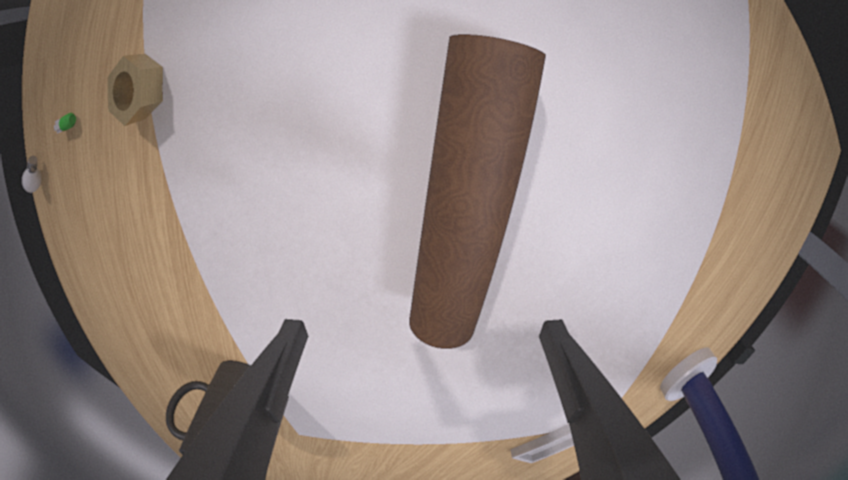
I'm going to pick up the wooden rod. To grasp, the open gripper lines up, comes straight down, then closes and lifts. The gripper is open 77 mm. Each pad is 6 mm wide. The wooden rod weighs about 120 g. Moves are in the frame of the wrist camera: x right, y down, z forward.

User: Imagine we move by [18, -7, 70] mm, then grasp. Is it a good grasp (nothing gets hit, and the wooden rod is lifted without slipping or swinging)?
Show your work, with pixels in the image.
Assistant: Open fingertips: [384, 280] and [524, 279]
Their height above the table: 23 mm
Way in: clear.
The fingers overlap it by 18 mm from their tips.
Width at the pads: 40 mm
Once gripped, the pads press on it about 10° from head-on.
Weight: about 120 g
Center of mass: [467, 209], 42 mm horizontally from the middle of where it's gripped
The pads can hold that.
Answer: Yes.

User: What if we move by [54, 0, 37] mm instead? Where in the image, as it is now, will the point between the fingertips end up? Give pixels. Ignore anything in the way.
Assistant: [543, 303]

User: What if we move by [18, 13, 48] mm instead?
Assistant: [461, 328]

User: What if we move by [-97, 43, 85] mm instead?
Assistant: [277, 349]

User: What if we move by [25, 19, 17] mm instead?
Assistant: [487, 366]
